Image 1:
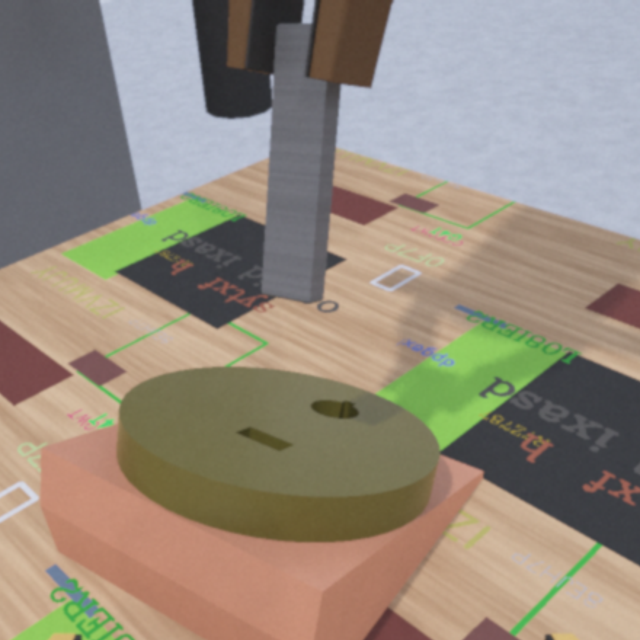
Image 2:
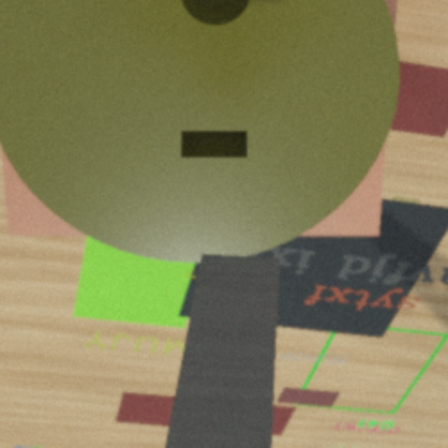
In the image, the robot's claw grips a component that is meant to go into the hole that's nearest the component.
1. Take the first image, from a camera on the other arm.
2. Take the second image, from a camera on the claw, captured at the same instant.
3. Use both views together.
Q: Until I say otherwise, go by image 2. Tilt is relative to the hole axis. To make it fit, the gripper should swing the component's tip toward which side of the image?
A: Left
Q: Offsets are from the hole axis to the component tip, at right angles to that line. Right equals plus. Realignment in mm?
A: -6 mm
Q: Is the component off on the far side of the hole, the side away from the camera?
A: Yes
